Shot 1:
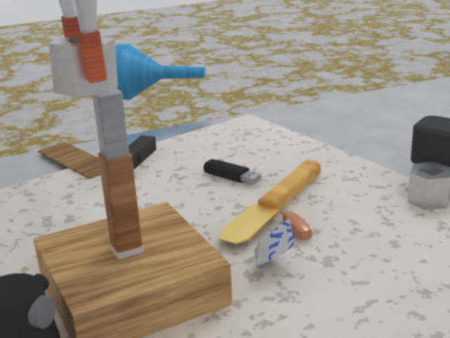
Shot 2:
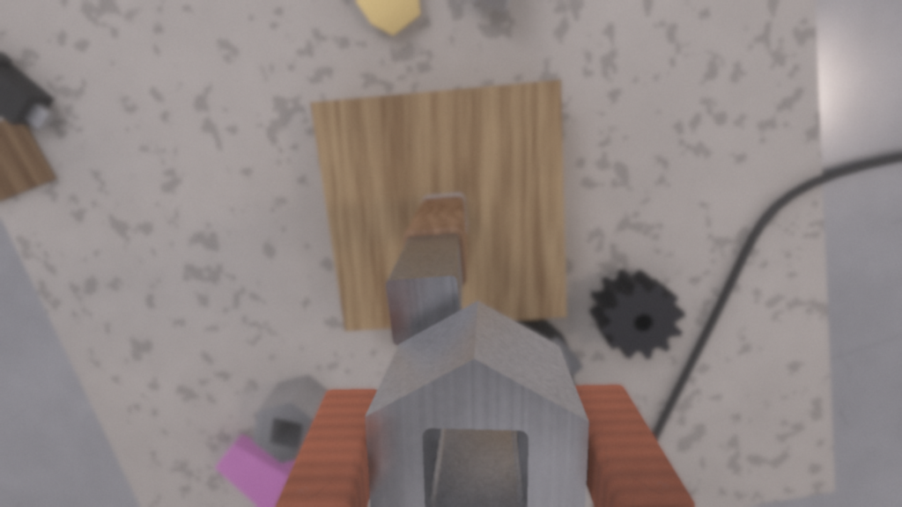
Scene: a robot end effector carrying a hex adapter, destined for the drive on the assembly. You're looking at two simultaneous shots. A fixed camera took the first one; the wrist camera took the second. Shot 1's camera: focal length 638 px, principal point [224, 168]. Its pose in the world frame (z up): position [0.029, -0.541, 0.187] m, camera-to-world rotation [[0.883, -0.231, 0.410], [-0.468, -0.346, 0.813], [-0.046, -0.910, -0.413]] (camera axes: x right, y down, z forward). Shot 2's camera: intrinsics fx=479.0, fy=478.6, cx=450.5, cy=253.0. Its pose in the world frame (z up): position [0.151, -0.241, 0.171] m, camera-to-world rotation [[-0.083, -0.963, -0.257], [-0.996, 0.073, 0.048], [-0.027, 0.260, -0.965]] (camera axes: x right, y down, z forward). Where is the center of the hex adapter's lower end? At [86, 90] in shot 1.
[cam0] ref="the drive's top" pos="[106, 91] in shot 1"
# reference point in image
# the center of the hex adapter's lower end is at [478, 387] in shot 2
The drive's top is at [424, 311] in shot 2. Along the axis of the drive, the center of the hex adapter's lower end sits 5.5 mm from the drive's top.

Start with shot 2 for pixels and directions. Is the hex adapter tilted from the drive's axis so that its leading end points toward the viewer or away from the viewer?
away
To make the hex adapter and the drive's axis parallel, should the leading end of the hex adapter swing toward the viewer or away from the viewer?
toward
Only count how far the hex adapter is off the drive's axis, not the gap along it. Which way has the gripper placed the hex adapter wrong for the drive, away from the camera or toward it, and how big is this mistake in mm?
Away from the camera, 11.3 mm.
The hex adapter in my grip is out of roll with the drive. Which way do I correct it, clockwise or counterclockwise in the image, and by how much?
Counterclockwise, by 4°.
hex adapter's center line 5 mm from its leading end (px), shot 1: [85, 80]
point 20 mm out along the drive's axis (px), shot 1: [101, 53]
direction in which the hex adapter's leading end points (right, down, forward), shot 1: [0.00, 0.94, 0.35]
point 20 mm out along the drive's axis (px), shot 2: [412, 365]
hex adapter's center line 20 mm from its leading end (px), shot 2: [476, 457]
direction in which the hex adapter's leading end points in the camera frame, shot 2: [0.07, -0.20, 0.98]
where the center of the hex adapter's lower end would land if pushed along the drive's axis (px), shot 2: [477, 371]
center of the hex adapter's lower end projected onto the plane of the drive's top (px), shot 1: [87, 100]
